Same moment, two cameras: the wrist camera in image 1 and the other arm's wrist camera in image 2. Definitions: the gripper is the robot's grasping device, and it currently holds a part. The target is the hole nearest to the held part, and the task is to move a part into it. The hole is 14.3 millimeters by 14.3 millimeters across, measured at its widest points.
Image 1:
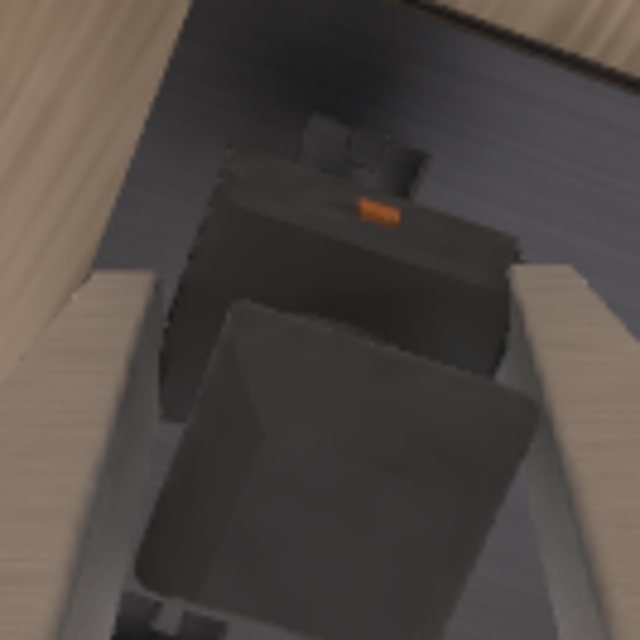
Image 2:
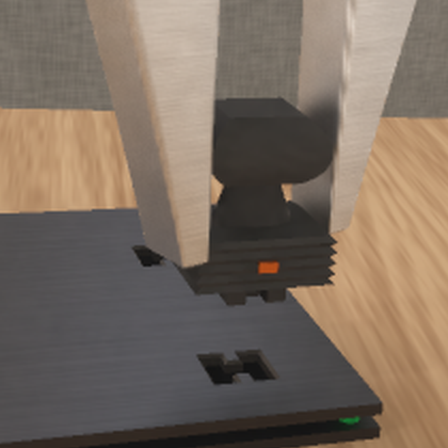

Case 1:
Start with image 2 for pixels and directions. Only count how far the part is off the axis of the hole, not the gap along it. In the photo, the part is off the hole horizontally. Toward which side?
The right side
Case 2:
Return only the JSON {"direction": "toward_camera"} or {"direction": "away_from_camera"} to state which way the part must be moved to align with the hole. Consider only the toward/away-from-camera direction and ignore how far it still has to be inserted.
{"direction": "toward_camera"}
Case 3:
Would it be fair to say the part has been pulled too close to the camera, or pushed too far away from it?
pushed
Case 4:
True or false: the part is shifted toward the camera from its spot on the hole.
False
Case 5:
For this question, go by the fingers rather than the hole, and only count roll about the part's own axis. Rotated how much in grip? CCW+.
-21°
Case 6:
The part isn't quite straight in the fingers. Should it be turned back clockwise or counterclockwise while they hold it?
It should be turned back counterclockwise, 21 degrees.
